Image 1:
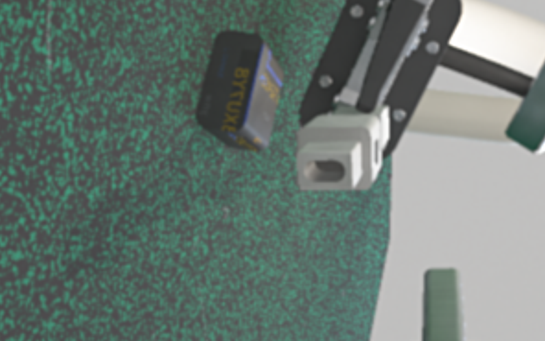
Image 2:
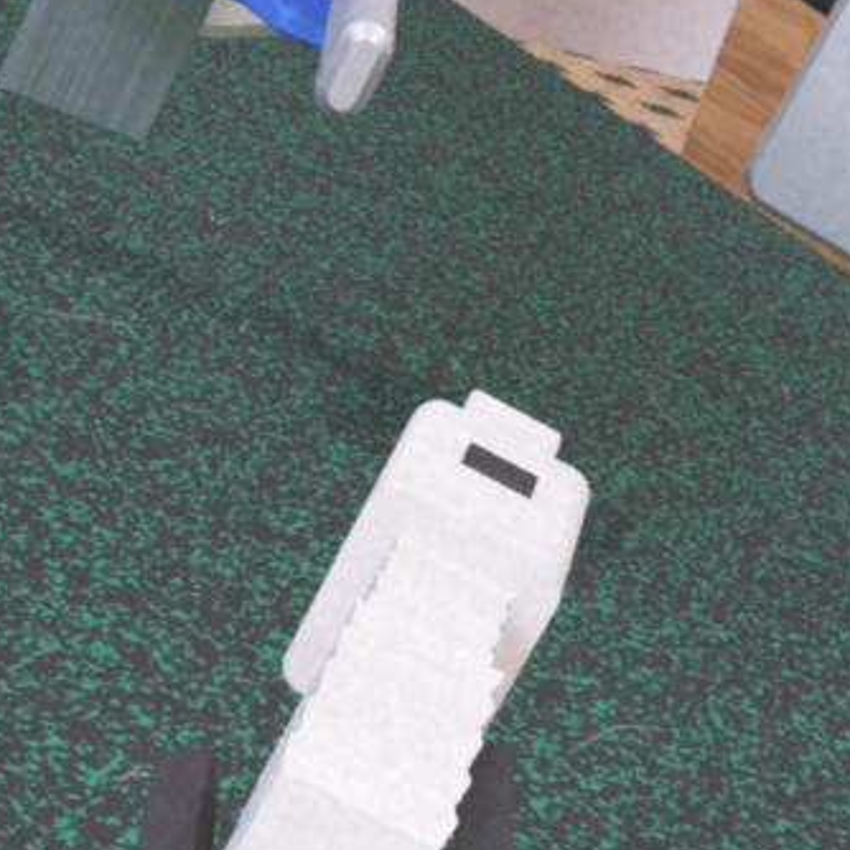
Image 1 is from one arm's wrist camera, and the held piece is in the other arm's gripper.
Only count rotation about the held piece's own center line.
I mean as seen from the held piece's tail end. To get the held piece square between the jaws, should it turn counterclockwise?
yes

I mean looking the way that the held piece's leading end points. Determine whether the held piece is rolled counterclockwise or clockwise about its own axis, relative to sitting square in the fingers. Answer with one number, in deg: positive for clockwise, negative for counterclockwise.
27
